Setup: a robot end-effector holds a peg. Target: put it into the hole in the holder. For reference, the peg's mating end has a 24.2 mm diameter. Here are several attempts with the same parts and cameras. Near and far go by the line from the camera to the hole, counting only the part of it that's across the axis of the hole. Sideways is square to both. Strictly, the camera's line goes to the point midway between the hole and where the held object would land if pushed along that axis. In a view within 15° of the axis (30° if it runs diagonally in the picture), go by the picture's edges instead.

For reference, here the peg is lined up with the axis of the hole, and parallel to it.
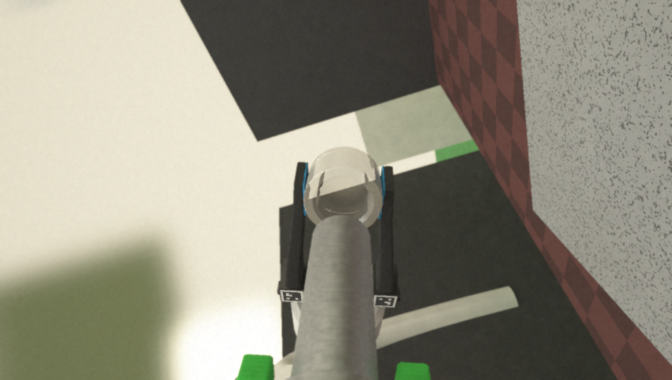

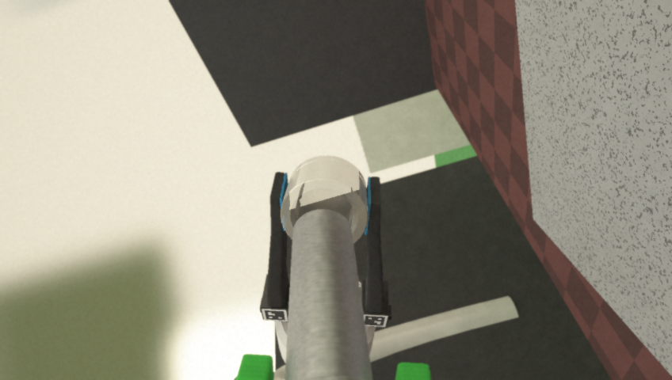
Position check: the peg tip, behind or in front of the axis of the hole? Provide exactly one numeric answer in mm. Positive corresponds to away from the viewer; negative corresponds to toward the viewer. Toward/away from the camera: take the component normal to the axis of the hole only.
0.4
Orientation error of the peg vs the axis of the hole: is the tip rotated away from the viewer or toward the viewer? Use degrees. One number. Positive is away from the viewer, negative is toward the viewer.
-3
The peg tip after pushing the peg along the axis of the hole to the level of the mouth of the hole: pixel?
(323, 218)

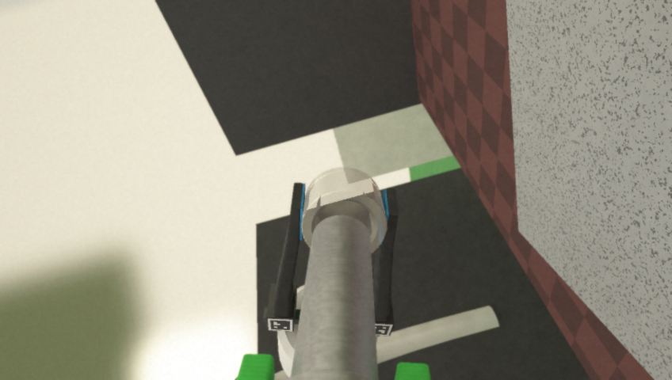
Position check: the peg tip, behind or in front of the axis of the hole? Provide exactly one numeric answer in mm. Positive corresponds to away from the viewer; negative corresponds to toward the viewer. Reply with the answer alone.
-2.3
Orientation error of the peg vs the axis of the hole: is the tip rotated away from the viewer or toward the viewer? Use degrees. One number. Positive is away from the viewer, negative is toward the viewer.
-2
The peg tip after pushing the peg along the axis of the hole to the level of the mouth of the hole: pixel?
(340, 223)

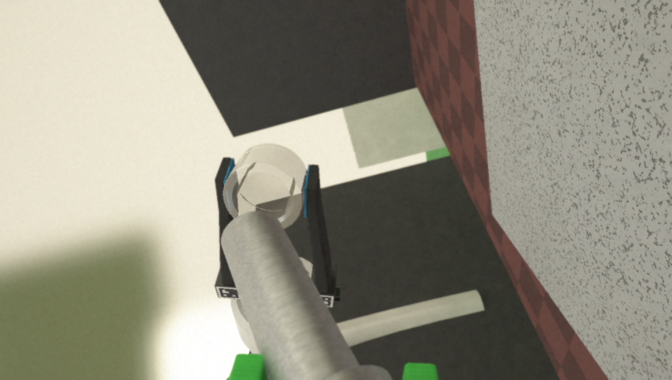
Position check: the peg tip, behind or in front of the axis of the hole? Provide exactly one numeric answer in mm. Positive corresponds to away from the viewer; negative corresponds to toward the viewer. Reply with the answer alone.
-4.6
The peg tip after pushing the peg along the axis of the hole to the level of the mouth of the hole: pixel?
(266, 192)

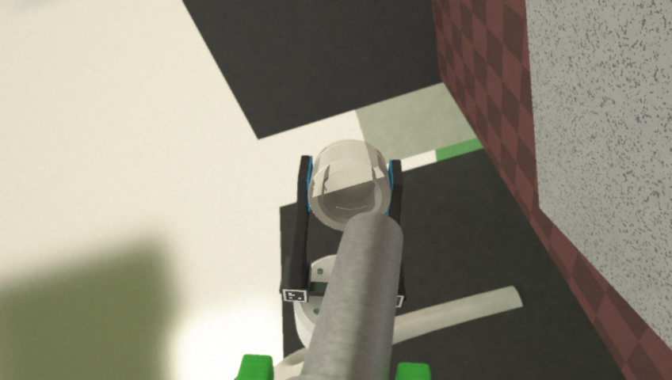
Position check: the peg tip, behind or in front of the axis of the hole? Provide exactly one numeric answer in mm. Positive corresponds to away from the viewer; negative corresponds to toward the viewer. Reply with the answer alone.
4.1
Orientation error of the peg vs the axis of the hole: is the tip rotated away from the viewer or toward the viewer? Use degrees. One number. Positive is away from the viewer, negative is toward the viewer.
-3
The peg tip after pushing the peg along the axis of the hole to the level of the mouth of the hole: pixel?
(372, 204)

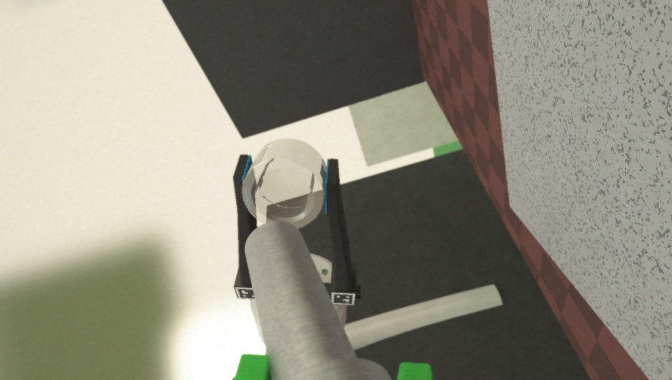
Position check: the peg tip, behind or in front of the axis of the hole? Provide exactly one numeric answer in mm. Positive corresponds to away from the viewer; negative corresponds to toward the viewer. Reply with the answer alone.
7.5
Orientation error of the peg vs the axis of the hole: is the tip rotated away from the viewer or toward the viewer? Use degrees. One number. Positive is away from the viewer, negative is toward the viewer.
9
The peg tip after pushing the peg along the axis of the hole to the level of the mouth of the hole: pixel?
(283, 210)

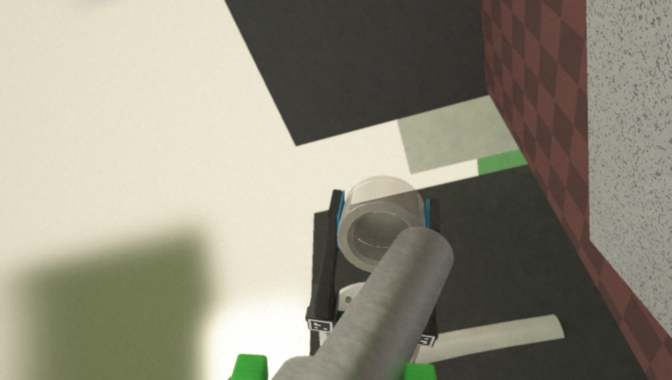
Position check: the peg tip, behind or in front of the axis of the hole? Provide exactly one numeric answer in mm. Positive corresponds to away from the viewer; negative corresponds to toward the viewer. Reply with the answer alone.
-0.8
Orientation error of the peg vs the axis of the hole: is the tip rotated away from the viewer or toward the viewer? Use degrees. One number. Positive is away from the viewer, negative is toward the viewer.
2
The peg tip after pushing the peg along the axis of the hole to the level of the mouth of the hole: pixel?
(424, 239)

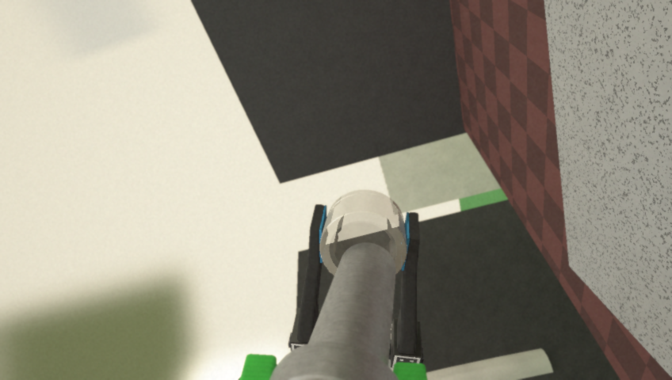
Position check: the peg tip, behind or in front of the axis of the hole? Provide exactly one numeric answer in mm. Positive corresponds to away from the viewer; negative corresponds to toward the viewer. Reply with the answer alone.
5.6
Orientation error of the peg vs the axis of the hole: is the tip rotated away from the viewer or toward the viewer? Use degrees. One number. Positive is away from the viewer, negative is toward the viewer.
7
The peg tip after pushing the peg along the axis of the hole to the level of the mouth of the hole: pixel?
(368, 262)
